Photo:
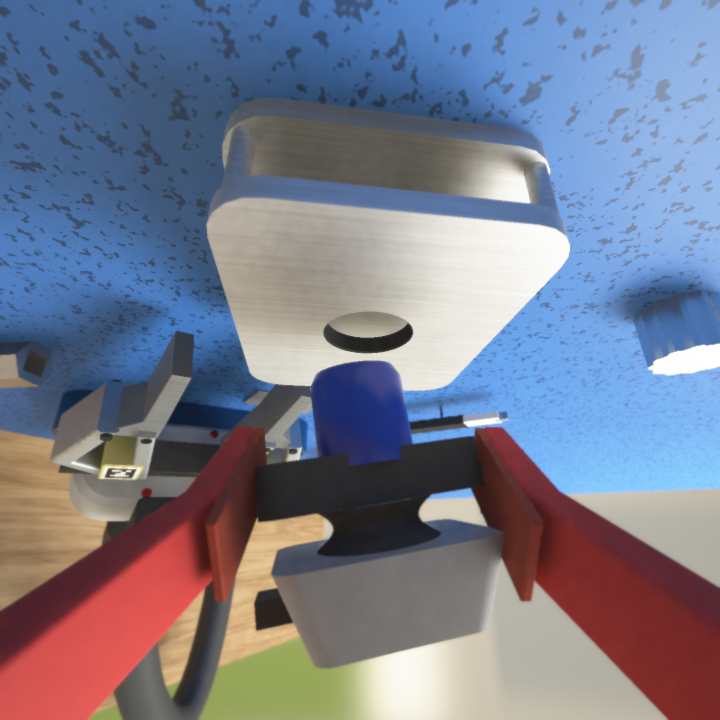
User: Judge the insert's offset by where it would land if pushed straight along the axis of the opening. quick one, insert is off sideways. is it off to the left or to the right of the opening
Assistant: to the left

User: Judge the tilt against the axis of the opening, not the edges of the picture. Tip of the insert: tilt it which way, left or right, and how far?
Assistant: 8° to the right

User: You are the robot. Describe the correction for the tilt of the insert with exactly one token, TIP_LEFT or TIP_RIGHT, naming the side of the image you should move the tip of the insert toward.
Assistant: TIP_RIGHT

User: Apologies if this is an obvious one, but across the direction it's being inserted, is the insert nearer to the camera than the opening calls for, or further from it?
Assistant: nearer

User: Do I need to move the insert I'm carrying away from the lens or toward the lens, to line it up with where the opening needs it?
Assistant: I need to move it away from the lens.

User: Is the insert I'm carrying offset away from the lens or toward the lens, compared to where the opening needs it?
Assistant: It's offset toward the lens.

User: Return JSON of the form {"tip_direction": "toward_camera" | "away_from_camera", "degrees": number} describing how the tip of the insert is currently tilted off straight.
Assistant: {"tip_direction": "toward_camera", "degrees": 8}
